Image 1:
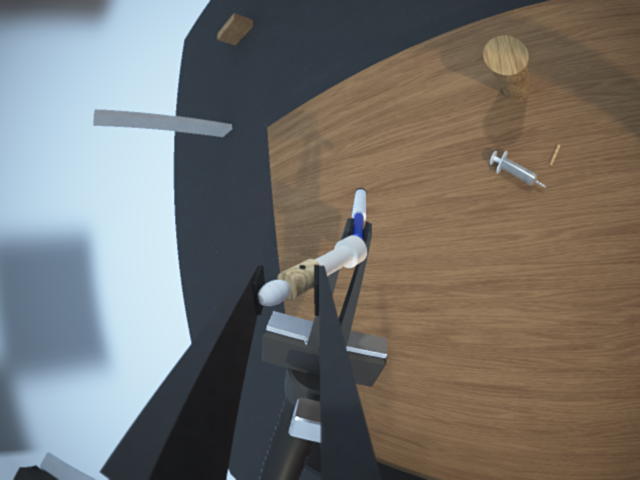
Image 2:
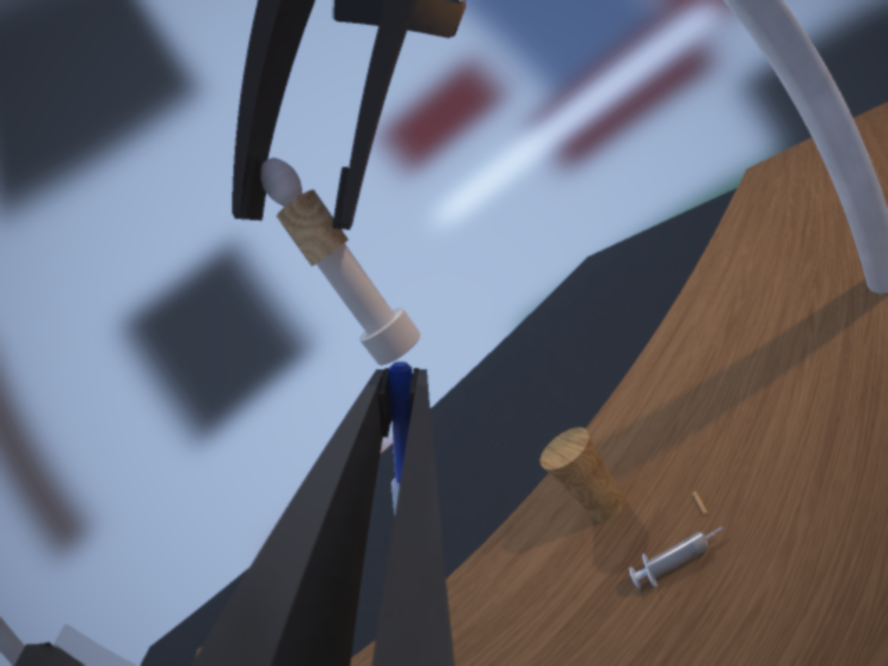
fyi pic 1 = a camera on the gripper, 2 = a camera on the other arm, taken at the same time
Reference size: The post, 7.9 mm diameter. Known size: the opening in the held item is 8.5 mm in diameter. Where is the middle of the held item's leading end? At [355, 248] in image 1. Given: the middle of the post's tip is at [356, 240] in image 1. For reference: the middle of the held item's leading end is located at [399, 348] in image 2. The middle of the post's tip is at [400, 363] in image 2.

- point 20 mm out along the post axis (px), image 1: [355, 254]
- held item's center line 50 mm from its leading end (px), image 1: [296, 280]
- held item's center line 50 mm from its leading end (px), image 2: [306, 219]
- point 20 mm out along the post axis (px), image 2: [398, 304]
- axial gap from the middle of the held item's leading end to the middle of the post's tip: 6.3 mm
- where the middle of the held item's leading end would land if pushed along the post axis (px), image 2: [399, 366]
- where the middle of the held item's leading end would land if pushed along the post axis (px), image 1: [356, 244]

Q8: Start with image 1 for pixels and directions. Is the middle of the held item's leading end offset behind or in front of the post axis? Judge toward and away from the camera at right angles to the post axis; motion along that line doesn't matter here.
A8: behind

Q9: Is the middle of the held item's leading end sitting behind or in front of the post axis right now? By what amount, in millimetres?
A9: behind, 2.8 mm

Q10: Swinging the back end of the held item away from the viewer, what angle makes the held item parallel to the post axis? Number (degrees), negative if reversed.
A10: -2

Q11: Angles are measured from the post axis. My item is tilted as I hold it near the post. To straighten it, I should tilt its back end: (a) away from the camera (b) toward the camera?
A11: b

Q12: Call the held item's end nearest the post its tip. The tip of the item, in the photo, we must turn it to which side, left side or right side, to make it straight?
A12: left

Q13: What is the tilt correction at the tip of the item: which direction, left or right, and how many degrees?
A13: Left, 33°
